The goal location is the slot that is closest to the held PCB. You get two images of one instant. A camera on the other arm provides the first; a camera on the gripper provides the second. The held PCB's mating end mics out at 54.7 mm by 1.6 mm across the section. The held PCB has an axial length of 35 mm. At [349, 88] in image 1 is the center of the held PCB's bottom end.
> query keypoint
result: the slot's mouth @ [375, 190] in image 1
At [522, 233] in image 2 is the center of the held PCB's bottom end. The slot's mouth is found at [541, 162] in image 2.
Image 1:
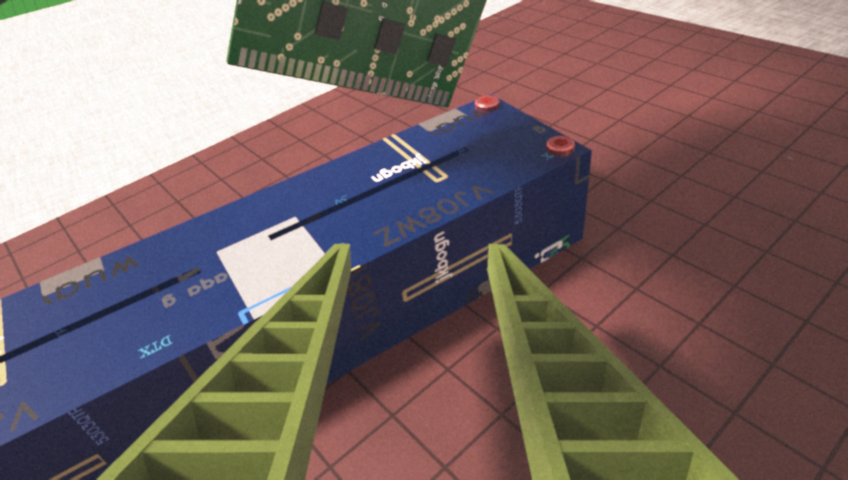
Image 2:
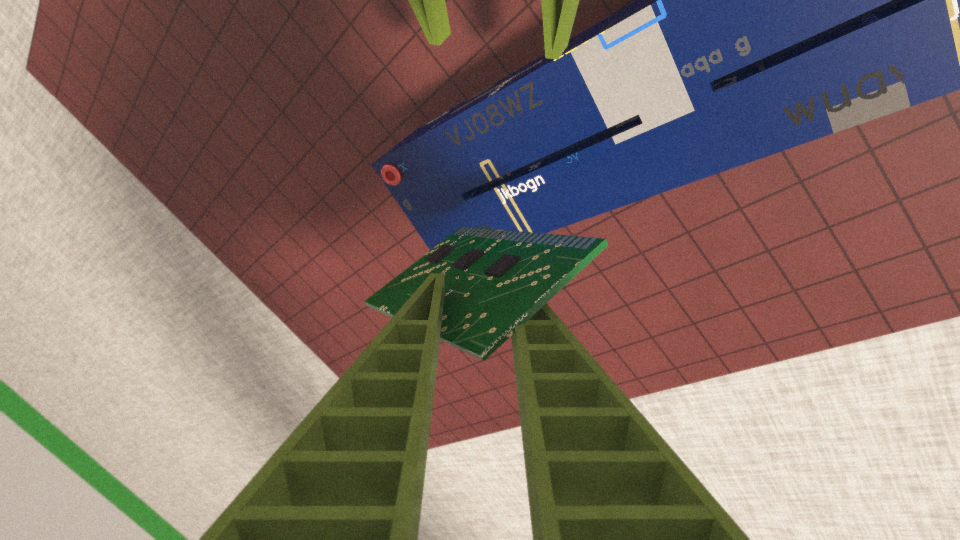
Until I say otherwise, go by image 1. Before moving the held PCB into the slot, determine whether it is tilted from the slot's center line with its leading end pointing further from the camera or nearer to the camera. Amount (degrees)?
9.6° nearer

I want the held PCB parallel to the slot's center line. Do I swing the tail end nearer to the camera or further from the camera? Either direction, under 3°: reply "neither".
Nearer

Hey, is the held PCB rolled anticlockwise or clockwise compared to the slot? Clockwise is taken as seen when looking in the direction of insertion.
Clockwise

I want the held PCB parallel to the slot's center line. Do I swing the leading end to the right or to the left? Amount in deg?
26.7° right

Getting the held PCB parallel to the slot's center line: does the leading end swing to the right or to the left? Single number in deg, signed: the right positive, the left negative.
26.7

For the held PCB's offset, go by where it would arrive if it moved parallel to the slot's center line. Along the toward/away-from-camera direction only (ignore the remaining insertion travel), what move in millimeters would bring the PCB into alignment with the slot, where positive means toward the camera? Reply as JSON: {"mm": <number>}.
{"mm": 7.9}

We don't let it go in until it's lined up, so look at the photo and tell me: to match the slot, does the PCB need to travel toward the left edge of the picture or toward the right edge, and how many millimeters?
Toward the right edge, 1.1 mm

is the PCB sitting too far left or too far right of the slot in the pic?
too far left
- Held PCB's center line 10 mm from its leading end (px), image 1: [361, 44]
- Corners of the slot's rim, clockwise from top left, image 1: [267, 235], [464, 146], [470, 150], [270, 240]
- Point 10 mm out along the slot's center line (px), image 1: [368, 155]
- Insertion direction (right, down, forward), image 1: [0.10, 0.75, 0.66]
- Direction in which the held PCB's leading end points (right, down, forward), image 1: [-0.32, 0.84, 0.43]
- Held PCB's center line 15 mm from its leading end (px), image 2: [477, 270]
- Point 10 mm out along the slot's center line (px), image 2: [530, 179]
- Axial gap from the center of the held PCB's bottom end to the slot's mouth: 23.6 mm
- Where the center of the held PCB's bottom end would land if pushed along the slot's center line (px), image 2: [548, 189]
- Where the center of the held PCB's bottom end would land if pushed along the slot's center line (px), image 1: [367, 173]
